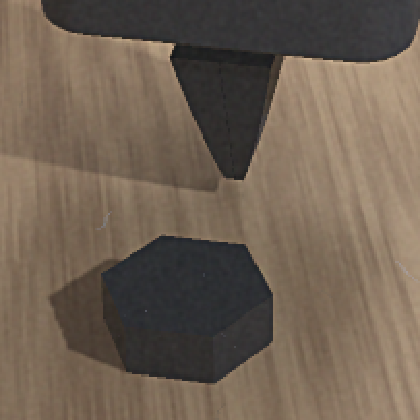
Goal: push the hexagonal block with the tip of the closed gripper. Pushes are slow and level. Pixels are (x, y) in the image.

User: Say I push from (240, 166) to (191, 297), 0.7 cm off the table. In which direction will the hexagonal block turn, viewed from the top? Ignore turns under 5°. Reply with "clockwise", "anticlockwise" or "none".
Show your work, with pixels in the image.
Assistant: In the image, it goes mostly down.
The center of mass is at (187, 307).
The push's line passes through the center of mass.
Pushing down, through the center of mass, slides it with almost no turn.
Answer: none
